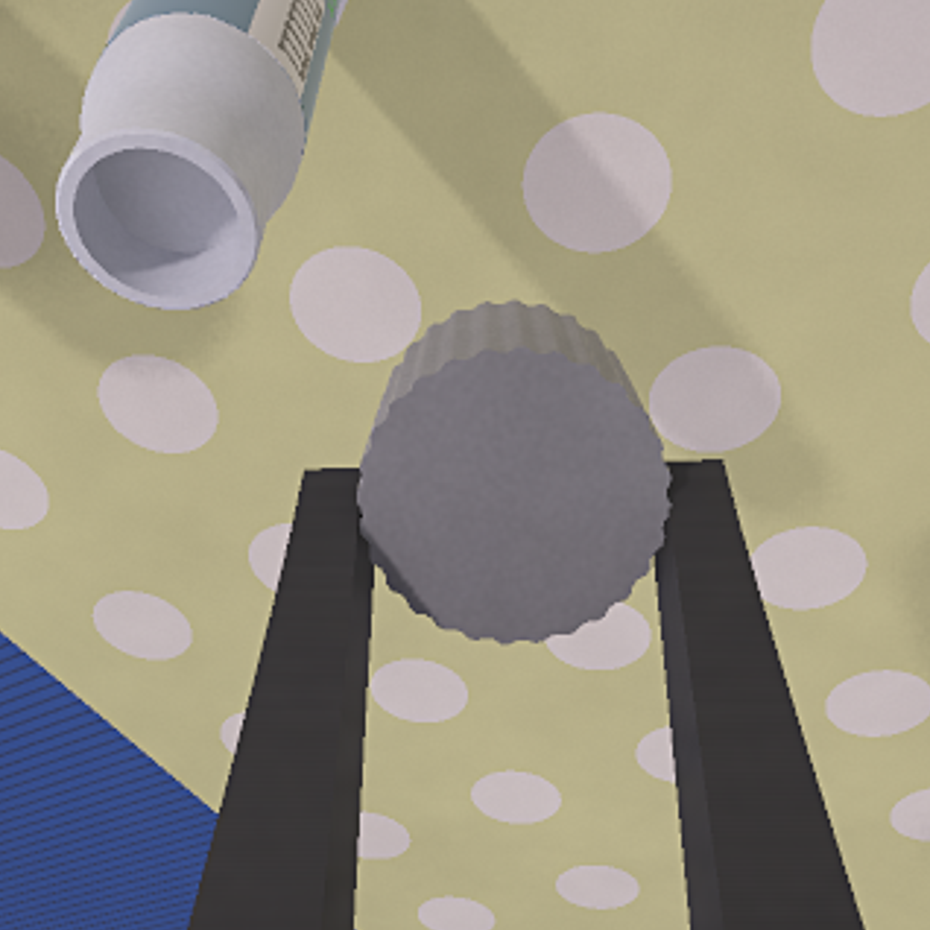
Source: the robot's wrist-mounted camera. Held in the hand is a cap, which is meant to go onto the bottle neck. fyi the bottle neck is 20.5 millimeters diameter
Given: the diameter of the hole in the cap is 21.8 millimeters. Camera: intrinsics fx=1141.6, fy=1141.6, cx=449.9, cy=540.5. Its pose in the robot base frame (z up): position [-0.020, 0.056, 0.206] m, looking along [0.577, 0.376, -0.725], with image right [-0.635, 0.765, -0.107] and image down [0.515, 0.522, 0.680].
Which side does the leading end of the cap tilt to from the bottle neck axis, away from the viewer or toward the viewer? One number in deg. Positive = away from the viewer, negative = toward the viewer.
24

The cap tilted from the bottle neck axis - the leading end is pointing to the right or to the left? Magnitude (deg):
5° right

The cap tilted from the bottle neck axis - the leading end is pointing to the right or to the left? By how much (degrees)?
5° right

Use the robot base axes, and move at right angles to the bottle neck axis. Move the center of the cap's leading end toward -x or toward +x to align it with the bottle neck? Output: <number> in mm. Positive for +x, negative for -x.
8.9

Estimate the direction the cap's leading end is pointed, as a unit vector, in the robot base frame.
[0.33, 0.18, -0.93]

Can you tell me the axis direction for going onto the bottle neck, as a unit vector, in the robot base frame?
[0.02, -0.09, -1.00]

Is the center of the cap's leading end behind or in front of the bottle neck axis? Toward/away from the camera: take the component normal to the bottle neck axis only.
behind

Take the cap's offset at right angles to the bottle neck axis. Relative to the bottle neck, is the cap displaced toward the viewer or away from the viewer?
Away from the viewer
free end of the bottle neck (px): (158, 226)
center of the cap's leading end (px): (507, 429)
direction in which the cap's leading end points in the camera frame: [0.03, -0.36, 0.93]
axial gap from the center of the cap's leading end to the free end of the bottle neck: 9.5 mm
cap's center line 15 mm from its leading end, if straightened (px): (509, 530)
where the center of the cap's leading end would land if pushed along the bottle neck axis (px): (506, 375)
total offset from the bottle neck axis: 40.0 mm
